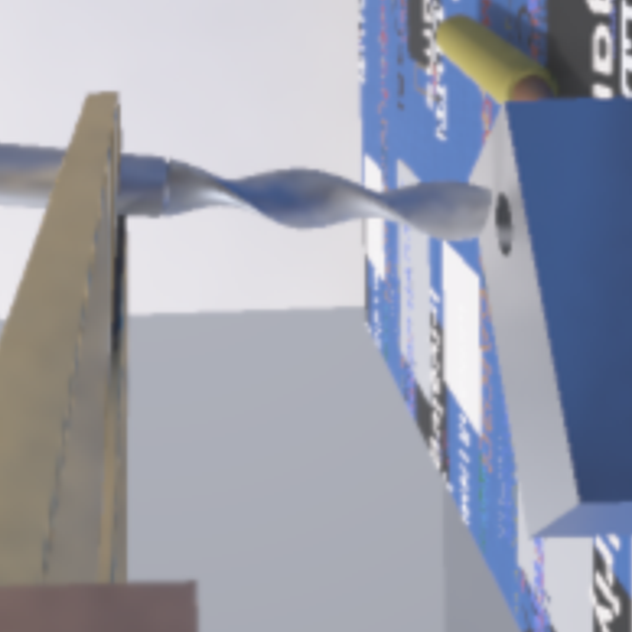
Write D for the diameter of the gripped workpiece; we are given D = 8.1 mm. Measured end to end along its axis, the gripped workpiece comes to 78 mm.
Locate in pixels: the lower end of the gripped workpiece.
(482, 213)
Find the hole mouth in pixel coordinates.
(503, 224)
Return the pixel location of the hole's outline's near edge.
(512, 224)
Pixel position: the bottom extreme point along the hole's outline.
(506, 256)
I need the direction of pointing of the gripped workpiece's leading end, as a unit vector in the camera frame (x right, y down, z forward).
[0.99, 0.09, 0.11]
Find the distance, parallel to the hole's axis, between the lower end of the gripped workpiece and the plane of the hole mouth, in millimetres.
2.1 mm
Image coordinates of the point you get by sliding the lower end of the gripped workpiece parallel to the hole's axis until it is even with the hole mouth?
(498, 212)
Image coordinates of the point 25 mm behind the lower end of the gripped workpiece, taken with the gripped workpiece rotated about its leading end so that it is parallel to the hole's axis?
(296, 220)
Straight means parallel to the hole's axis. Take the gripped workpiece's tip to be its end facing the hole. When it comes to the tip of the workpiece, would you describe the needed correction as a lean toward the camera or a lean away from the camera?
Toward
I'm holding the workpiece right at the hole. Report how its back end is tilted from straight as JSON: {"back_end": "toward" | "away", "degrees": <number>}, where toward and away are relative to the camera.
{"back_end": "toward", "degrees": 9}
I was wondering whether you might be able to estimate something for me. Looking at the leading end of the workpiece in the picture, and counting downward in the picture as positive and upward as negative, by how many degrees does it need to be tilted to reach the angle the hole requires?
-7°
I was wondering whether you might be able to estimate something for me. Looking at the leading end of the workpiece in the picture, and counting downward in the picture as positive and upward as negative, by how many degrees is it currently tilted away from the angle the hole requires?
+7°
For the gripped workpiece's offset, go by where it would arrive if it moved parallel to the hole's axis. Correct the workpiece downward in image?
Yes
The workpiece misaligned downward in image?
No
